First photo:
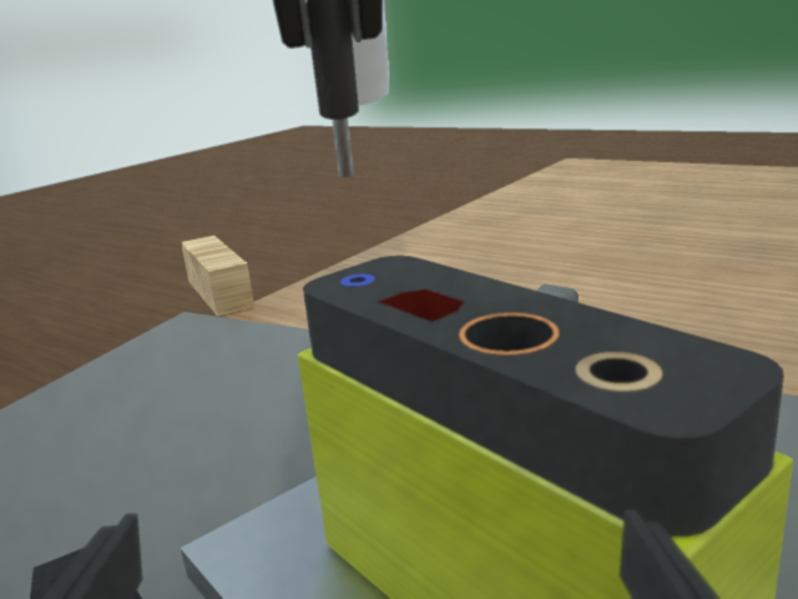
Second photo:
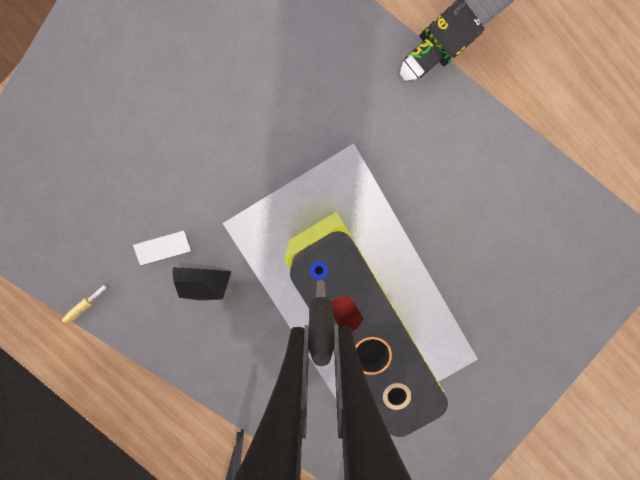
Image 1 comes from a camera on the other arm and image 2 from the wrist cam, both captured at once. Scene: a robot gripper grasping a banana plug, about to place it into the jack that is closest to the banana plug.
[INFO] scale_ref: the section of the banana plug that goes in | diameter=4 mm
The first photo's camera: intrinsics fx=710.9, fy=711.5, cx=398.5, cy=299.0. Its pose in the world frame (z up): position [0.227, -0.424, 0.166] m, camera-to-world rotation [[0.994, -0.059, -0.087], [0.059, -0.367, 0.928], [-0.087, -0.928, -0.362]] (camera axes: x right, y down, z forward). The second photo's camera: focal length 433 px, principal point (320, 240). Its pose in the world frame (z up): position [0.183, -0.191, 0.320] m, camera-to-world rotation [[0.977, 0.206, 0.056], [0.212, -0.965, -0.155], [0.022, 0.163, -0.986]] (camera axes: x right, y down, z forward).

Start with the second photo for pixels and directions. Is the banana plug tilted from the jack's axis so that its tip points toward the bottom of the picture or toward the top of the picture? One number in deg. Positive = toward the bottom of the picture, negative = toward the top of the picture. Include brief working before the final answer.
Tip at (320, 283)
30 mm back along its center line: (321, 324)
If it were straight, that would be at (322, 303)
The difference has a component of 22.6 px toward the bottom of the picture
At about 2.46 px/mm, that's 22.6 / 2.46 = 9.2 mm
Its rear end leans asin(9.2 / 30) = 18° that way, so its tip points toward the top of the picture
Final answer: -18
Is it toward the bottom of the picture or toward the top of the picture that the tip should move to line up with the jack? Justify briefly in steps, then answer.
Tip at (320, 283), jack at (319, 270)
Gap along the axis ≈ 28.8 mm
Pushed straight in, it lands at (319, 268)
Its miss has a component of 2.0 px toward the top of the picture
Scale that way ≈ 1.87 px/mm
Offset = 2.0 / 1.87 = 1.1 mm
Final answer: Down
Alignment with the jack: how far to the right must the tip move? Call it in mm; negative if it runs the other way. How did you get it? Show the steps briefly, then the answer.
Tip at (320, 283), jack at (319, 270)
Gap along the axis ≈ 28.8 mm
Pushed straight in, it lands at (319, 268)
Its miss has a component of 0.5 px to the right
Scale that way ≈ 1.92 px/mm
Offset = 0.5 / 1.92 = 0.3 mm
Final answer: -0.3
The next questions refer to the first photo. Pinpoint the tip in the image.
(346, 175)
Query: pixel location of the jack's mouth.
(357, 280)
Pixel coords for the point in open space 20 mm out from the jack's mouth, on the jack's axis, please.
(349, 209)
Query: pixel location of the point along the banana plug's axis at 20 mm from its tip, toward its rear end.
(338, 103)
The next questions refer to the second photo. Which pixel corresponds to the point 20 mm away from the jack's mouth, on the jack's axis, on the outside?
(319, 280)
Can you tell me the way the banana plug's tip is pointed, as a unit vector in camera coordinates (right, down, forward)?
[0.00, -0.46, 0.89]
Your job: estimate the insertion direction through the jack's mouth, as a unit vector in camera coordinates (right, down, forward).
[-0.02, -0.16, 0.99]
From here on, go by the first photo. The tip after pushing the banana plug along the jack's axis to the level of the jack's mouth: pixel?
(358, 278)
